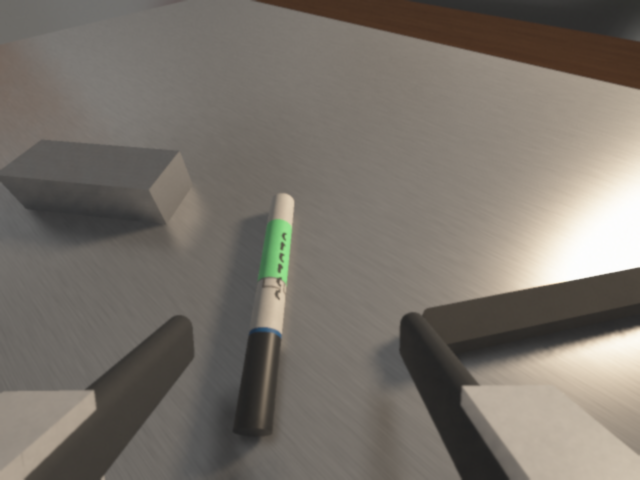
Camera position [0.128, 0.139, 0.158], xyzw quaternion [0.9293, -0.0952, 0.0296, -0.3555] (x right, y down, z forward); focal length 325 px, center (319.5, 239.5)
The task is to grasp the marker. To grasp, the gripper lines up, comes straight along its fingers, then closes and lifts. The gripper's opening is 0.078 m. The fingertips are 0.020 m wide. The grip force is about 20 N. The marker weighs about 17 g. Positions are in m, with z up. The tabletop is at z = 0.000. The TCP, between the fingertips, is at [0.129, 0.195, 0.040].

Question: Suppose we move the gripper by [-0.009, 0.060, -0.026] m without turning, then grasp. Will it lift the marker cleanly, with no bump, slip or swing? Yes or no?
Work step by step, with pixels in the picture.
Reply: Open fingertips: [198, 262] and [336, 260]
Their height above the table: 0.014 m
Way in: clear.
The fingers overlap it by 0.015 m from their tips.
Width at the pads: 0.014 m
Once gripped, the pads press on it about 15° from head-on.
Weight: about 17 g
Center of mass: [271, 287]
The pads can hold that.
Answer: Yes
